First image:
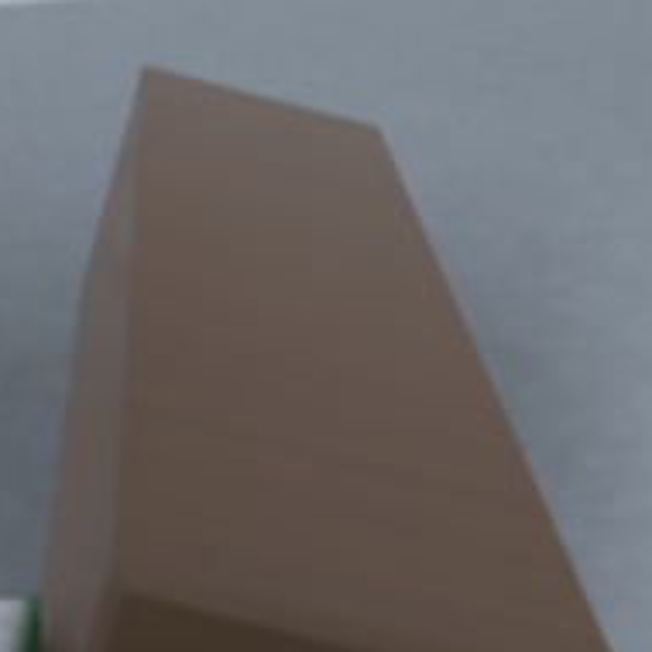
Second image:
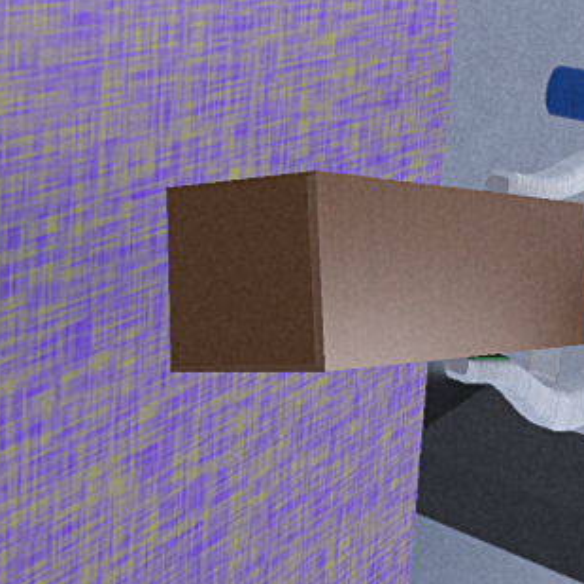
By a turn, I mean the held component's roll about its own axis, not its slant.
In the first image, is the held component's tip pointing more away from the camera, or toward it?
Away
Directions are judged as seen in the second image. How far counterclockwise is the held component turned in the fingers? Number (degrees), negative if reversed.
17
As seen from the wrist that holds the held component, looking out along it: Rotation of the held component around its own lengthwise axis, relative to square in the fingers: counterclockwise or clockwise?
Clockwise
